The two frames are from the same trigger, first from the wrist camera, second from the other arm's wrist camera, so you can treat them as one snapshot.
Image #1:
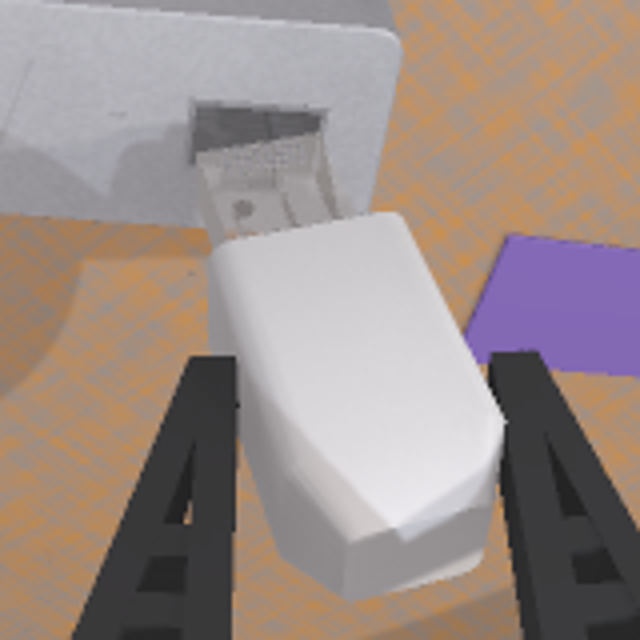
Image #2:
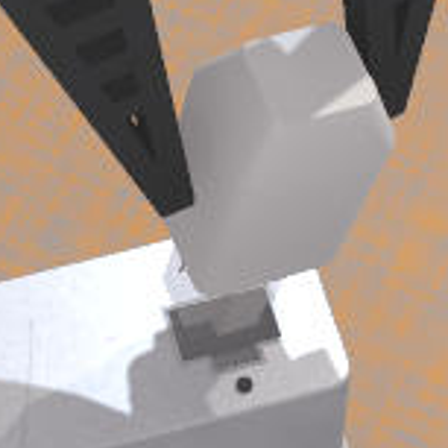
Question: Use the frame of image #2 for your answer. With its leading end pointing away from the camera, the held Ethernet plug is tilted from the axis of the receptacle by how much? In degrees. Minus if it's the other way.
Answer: 1

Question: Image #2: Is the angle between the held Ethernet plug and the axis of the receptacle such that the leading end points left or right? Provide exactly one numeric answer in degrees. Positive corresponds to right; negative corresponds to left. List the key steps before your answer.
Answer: Leading end at (217, 290)
30 mm back along its center line: (276, 152)
If it were straight, that would be at (211, 144)
The difference has a component of 64.8 px right
At about 9.93 px/mm, that's 64.8 / 9.93 = 6.5 mm
Its back end leans asin(6.5 / 30) = 13° that way, so its leading end points left
Answer: -13

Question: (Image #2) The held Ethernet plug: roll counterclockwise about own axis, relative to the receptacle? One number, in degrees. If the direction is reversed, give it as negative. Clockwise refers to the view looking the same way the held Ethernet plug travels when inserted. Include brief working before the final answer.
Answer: Across its leading end, its midline runs from (172, 304) to (262, 277)
Matched to the receptacle, that would run from (170, 298) to (264, 283)
So it's rolled about 8° counterclockwise
Answer: 8

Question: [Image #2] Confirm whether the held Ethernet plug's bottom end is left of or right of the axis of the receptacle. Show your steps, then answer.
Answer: Leading end at (217, 290), receptacle at (224, 323)
Gap along the axis ≈ 6.2 mm
Pushed straight in, it lands at (218, 316)
Its miss has a component of 5.2 px left
Scale that way ≈ 8.37 px/mm
Offset = 5.2 / 8.37 = 0.6 mm
Answer: left
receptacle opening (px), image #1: (254, 139)
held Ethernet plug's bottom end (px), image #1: (257, 167)
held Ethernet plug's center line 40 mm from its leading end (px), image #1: (399, 513)
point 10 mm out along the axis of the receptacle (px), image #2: (222, 282)
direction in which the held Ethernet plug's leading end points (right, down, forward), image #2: [-0.21, 0.38, 0.90]
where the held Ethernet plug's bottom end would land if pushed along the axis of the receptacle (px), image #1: (252, 129)

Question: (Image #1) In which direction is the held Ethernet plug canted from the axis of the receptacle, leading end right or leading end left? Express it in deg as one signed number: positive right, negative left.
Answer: -11

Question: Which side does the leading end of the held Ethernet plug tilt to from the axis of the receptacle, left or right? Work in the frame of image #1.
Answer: left
